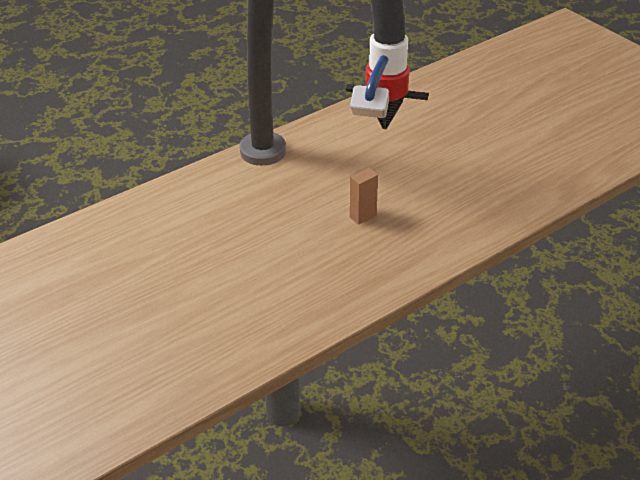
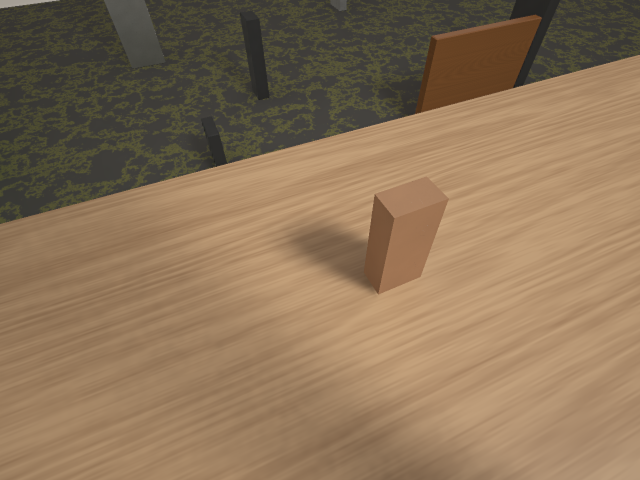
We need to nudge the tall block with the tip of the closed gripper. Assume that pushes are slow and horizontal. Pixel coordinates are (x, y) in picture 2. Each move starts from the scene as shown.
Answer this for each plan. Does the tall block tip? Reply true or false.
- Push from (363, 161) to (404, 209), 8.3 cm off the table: true
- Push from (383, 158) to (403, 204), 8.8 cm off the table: true
